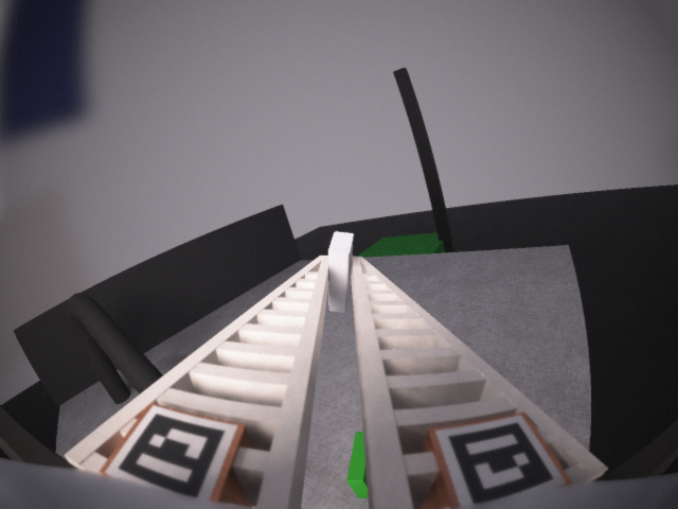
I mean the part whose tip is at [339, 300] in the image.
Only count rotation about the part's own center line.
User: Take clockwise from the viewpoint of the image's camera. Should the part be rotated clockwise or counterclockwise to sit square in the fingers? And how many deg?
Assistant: Counterclockwise, 8°

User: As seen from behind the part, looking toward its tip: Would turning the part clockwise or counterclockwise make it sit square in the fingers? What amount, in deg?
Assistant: Counterclockwise, 8°
